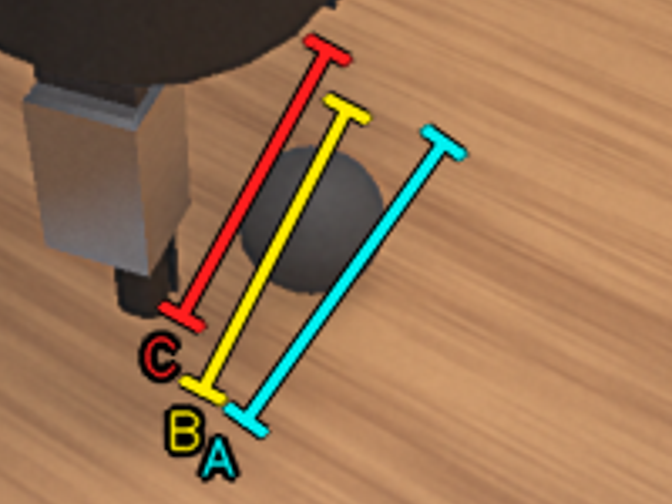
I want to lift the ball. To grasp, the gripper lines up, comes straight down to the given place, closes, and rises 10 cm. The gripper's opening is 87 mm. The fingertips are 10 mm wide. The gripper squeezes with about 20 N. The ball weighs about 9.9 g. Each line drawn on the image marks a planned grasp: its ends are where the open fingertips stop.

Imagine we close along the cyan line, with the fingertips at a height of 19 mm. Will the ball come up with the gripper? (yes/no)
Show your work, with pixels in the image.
Open fingertips: (246, 420) and (443, 142)
Way in: clear.
The fingers overlap it by 8 mm from their tips.
They only catch its edge, so the first finger pushes it aside.
Answer: no
